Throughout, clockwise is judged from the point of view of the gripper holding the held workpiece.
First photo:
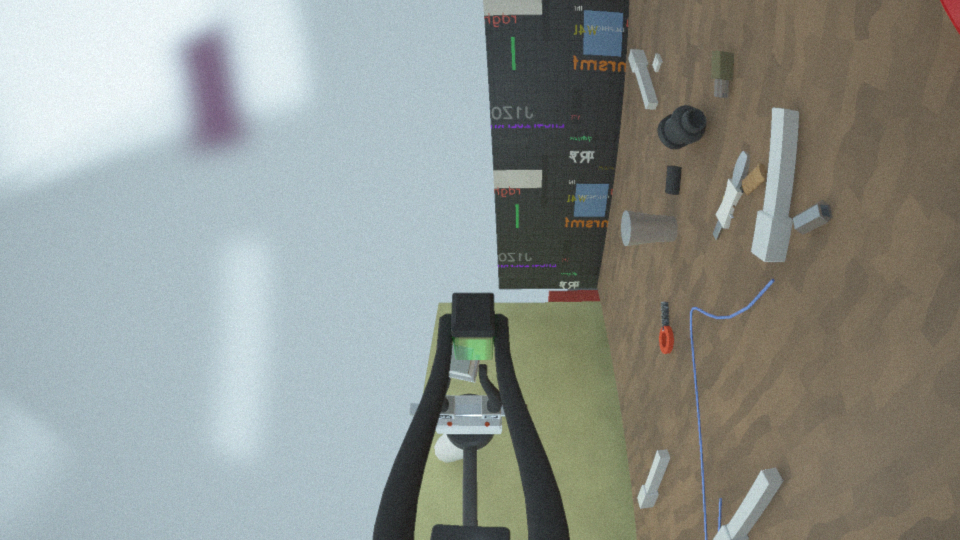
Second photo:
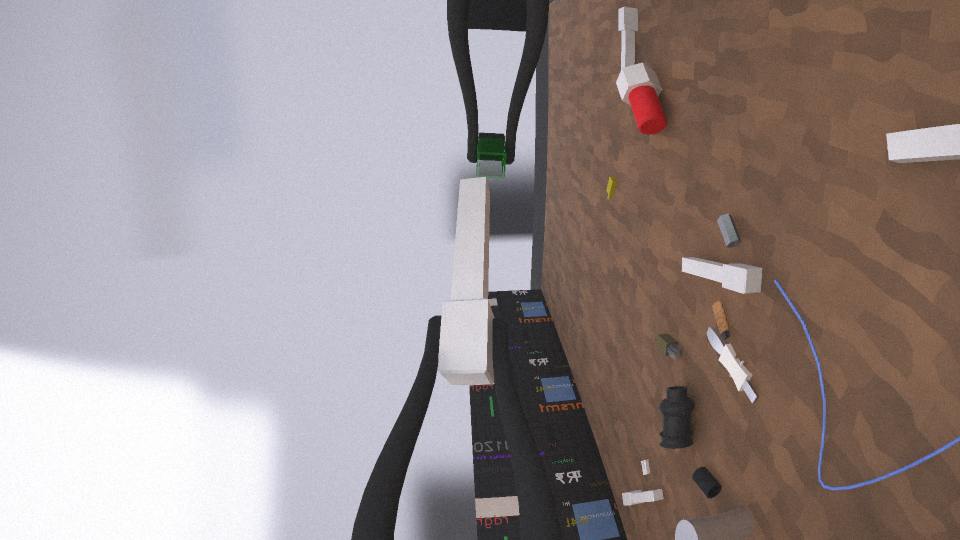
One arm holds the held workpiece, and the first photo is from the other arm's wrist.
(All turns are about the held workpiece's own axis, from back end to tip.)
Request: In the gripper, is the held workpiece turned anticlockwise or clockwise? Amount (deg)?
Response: 11.7 degrees anticlockwise
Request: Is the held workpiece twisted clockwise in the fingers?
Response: No
